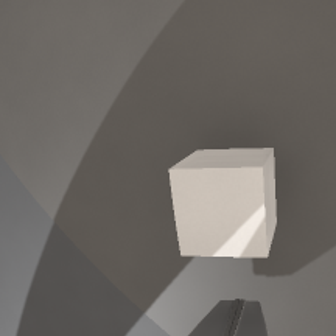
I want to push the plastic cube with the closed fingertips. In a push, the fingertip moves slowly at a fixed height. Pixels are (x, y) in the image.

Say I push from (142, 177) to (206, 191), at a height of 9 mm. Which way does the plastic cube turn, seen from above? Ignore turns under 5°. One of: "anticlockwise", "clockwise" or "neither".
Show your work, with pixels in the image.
In the image, it goes mostly right.
The center of mass is at (228, 199). Projected to the push's height, it's at (231, 194).
The push's line passes through the center of mass.
Pushing right, through the center of mass, slides it with almost no turn.
Answer: neither
